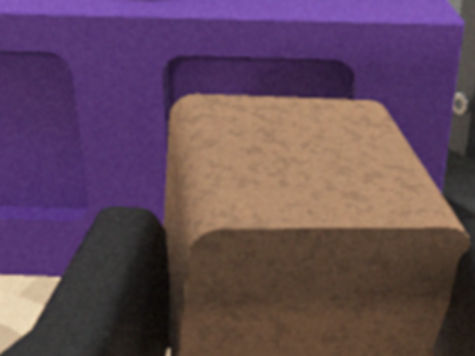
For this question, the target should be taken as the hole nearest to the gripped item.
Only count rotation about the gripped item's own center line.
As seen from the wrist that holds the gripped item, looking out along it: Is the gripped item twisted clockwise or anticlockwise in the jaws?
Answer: clockwise
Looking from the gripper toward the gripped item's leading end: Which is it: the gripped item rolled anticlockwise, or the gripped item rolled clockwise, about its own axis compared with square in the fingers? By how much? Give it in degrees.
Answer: 8° clockwise
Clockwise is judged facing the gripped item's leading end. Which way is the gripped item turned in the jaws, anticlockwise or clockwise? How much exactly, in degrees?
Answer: 8° anticlockwise
